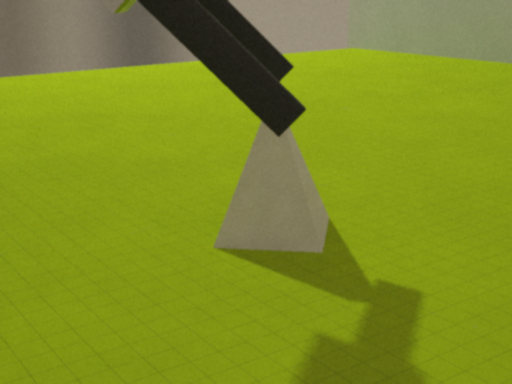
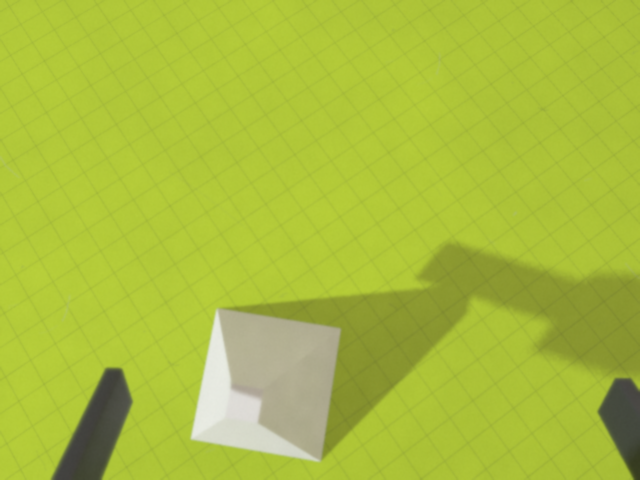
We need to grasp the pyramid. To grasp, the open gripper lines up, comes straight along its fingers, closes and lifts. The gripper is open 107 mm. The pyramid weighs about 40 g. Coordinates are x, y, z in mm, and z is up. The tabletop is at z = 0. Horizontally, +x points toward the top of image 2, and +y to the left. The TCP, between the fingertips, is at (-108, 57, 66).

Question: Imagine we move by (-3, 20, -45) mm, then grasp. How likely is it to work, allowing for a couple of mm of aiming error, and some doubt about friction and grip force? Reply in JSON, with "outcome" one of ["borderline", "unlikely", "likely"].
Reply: {"outcome": "likely"}

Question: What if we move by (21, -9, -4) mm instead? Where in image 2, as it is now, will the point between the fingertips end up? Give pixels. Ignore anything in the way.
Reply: (398, 297)

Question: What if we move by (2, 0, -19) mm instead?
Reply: (359, 372)

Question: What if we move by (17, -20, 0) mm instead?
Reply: (451, 312)

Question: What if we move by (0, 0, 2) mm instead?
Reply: (366, 391)
